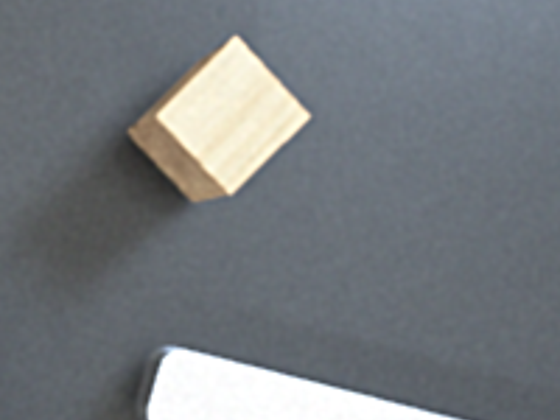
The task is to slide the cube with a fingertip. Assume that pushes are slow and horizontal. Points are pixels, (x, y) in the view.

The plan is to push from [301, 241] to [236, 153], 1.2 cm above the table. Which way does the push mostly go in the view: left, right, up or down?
up

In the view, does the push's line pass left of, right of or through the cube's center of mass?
Through it

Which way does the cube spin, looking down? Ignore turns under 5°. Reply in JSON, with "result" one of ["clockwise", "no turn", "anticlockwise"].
{"result": "no turn"}
